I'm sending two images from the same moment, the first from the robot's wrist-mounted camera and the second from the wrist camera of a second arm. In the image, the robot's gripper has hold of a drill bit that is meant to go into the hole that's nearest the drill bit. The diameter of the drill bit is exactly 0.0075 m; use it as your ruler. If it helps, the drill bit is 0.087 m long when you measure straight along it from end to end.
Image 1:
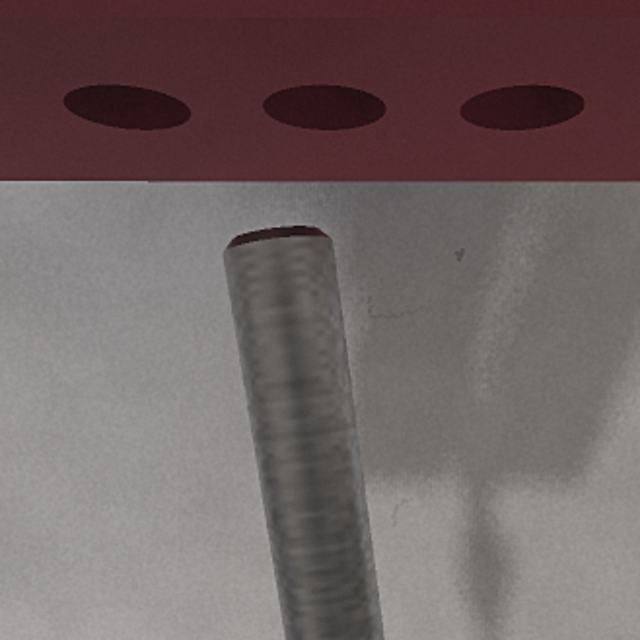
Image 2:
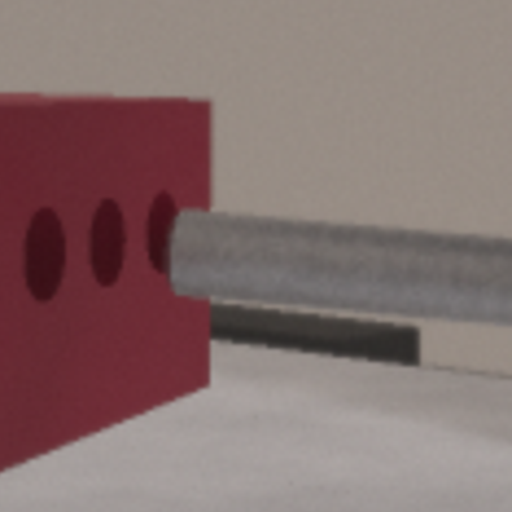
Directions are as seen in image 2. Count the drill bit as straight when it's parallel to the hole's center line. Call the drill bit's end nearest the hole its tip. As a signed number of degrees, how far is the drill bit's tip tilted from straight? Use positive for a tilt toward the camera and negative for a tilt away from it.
+8°

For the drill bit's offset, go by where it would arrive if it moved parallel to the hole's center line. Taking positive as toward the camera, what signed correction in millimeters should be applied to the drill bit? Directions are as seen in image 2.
-3.3 mm

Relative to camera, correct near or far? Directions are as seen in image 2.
Far

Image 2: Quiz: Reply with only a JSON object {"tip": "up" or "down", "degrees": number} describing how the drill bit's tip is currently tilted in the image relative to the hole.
{"tip": "up", "degrees": 2}

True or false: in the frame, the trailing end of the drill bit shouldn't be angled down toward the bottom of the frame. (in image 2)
True

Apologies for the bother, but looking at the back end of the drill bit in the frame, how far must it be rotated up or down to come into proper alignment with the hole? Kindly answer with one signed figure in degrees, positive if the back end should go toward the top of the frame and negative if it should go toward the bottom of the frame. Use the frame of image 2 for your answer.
+2°
